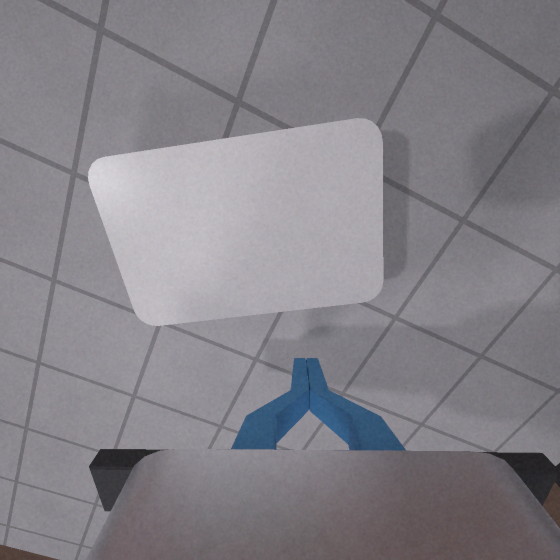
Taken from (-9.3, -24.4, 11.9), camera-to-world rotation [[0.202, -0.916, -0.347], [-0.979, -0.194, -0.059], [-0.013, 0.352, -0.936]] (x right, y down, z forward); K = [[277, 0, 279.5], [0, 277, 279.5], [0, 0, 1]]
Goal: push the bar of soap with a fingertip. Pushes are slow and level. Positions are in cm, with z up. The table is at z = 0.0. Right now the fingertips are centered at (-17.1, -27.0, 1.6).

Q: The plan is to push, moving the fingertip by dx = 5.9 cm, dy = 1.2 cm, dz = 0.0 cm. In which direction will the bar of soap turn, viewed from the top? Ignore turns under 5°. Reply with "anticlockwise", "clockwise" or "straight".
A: anticlockwise

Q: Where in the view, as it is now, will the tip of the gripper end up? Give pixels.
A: (310, 238)

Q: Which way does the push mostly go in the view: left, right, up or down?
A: up

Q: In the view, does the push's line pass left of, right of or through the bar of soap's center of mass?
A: Right of it
